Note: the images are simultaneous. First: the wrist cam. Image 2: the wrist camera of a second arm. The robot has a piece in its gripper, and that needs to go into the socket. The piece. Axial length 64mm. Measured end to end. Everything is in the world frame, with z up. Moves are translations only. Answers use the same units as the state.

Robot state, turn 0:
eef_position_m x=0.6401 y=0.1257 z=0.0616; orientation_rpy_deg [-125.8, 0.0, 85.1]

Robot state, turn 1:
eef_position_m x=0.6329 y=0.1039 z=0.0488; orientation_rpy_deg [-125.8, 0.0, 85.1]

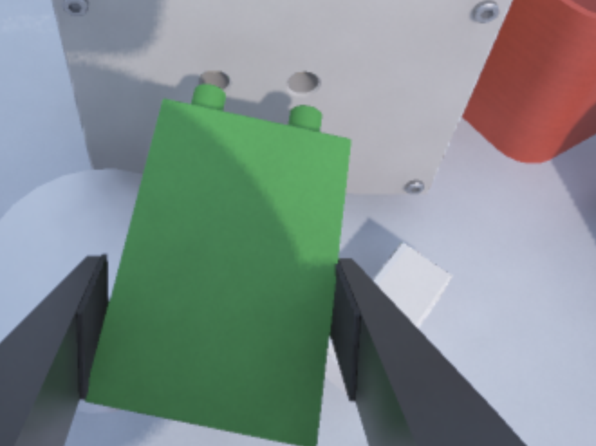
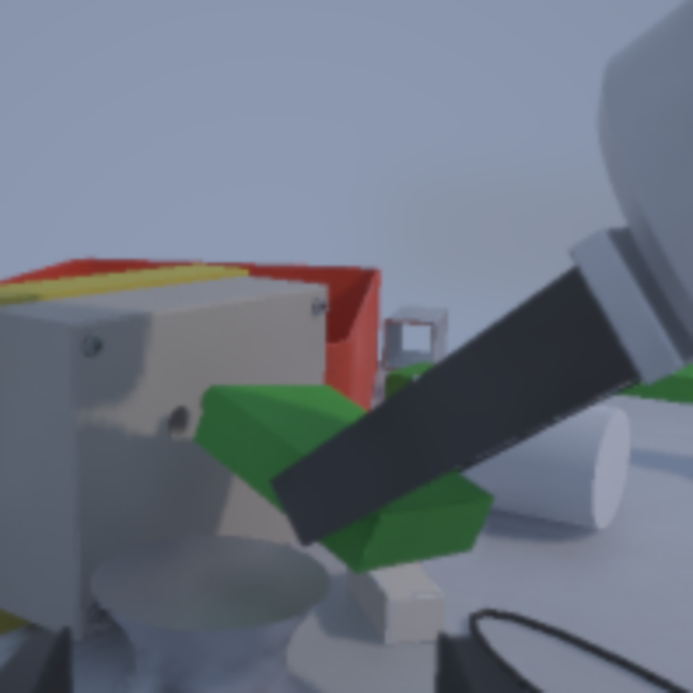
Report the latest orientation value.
[-125.8, 0.0, 85.1]

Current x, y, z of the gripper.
x=0.6329 y=0.1039 z=0.0488

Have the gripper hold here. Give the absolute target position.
x=0.6329 y=0.1039 z=0.0488

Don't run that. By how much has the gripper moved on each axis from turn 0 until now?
x=-0.0072 y=-0.0218 z=-0.0128
